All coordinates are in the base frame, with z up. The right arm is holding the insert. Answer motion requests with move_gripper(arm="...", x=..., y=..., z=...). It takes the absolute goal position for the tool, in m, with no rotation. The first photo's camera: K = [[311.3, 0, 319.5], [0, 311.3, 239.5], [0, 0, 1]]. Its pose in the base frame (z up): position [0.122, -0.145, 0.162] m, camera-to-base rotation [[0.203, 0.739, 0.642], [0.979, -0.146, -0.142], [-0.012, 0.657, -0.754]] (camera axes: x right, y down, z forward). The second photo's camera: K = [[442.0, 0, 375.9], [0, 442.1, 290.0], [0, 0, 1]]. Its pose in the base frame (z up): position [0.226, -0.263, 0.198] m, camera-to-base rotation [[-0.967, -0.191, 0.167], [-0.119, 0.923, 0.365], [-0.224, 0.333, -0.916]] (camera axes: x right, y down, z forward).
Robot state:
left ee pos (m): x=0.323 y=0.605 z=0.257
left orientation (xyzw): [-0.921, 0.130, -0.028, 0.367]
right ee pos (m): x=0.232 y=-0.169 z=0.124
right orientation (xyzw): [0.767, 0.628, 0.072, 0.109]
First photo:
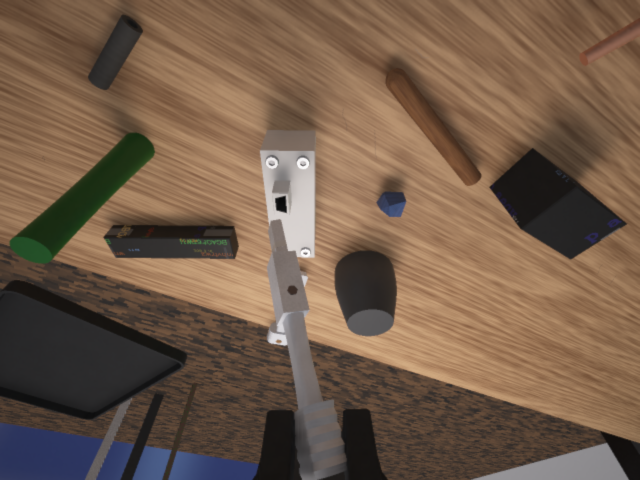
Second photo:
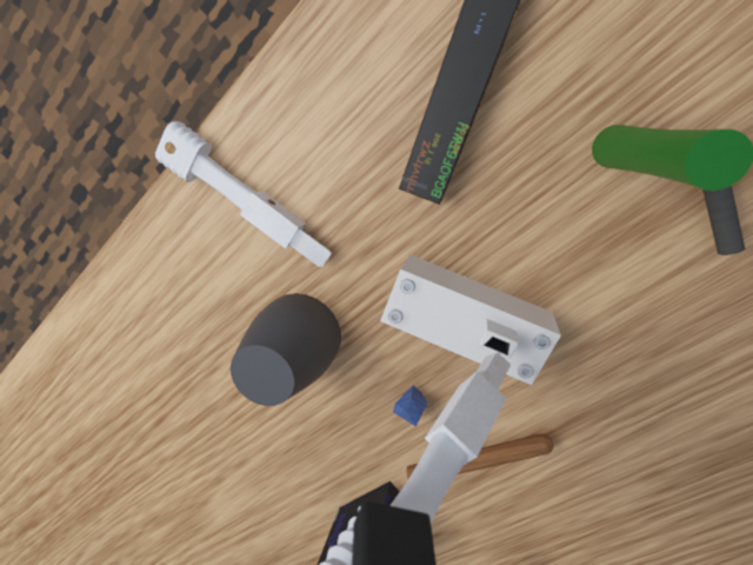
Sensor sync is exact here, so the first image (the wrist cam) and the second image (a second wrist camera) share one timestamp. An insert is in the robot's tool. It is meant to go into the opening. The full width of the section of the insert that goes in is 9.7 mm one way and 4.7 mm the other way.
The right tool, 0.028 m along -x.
move_gripper(arm="right", x=0.204, y=-0.169, z=0.124)
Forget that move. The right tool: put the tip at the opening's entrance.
move_gripper(arm="right", x=0.232, y=-0.167, z=0.108)
